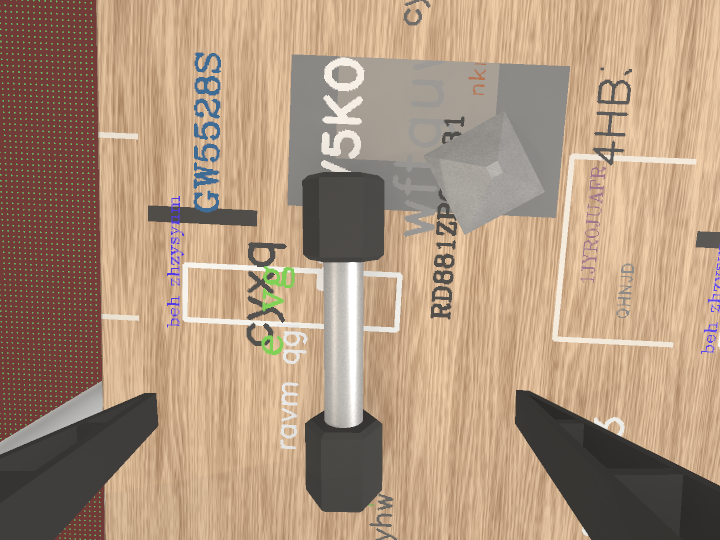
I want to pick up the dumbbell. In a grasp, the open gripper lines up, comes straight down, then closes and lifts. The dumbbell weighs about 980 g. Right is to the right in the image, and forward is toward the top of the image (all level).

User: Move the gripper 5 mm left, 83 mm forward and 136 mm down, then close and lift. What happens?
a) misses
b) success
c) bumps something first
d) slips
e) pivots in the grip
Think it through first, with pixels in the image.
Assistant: Open fingertips: (251, 170) and (433, 167)
Their height above the table: 29 mm
Way in: clear.
The fingers overlap it by 12 mm from their tips.
They meet a corner or a slope.
That's too steep for friction to hold.
Answer: d
